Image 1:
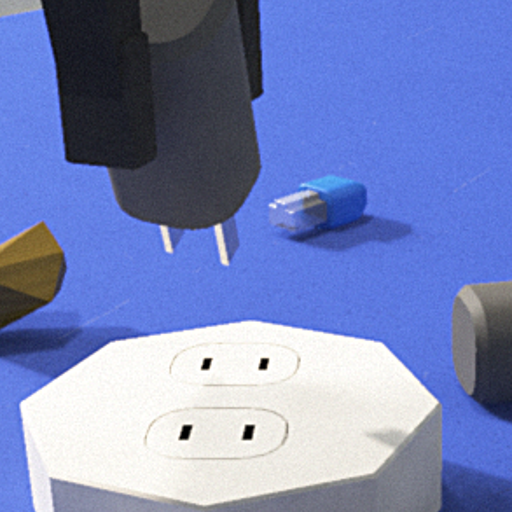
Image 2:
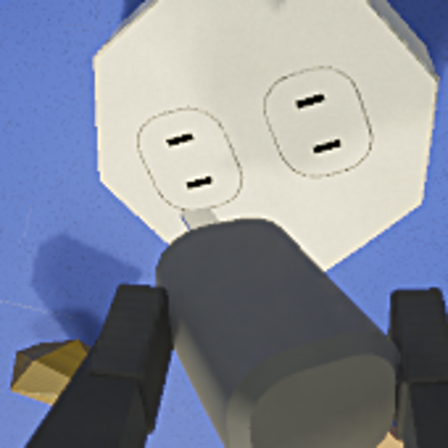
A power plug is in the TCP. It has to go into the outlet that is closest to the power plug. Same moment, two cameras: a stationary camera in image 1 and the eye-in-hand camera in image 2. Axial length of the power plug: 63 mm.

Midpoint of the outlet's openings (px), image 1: [235, 363]
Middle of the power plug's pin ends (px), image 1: [203, 249]
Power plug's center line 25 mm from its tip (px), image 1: [184, 160]
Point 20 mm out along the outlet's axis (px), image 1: [230, 279]
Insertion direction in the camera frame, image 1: [0.00, 0.89, 0.46]
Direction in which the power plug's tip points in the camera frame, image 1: [0.04, 0.60, 0.80]
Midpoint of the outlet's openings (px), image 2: [189, 161]
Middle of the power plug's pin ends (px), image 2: [196, 237]
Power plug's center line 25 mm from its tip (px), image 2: [235, 296]
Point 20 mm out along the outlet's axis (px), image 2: [176, 204]
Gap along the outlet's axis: 0.0285 m
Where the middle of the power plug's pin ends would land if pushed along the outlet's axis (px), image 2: [213, 172]
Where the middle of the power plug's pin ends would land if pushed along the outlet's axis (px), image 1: [211, 372]
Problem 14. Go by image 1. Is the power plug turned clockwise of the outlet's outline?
Yes.
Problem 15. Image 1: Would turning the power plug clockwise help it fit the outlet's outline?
No.
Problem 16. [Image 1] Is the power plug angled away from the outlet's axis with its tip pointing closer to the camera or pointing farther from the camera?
Farther
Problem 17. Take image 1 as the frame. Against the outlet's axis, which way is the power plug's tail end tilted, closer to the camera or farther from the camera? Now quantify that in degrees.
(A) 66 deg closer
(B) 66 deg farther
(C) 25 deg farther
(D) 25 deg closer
D
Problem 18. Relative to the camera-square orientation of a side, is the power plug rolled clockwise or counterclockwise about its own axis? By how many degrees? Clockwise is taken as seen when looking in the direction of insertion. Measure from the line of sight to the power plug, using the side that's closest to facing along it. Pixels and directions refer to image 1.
32 deg clockwise
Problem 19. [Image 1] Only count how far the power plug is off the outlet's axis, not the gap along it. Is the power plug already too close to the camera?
Yes
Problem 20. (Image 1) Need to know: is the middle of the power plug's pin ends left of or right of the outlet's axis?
Left
